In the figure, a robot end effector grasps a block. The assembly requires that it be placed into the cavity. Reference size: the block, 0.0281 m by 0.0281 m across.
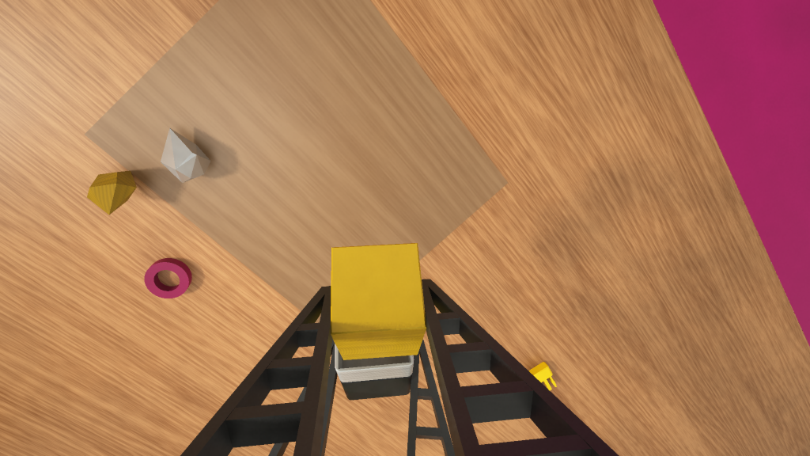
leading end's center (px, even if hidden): (379, 321)
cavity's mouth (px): (373, 330)
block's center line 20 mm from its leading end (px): (378, 305)
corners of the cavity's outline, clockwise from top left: (338, 301), (404, 296), (411, 362), (338, 368)
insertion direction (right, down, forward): [-0.02, 0.58, 0.81]
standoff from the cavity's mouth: 8.7 mm
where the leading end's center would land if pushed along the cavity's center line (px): (379, 329)
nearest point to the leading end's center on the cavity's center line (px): (372, 322)
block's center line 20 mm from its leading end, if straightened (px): (377, 299)
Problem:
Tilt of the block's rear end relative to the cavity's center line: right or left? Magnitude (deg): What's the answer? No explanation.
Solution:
0°
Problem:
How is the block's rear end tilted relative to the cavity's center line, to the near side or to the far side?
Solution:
near side
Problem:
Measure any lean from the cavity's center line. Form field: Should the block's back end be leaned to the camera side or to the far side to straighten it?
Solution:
The back end should be leaned 7° to the far side.
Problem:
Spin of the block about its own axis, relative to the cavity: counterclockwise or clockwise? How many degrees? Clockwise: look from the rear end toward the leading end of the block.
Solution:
1° clockwise
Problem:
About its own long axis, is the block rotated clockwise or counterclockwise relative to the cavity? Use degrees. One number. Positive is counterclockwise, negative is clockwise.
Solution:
-1
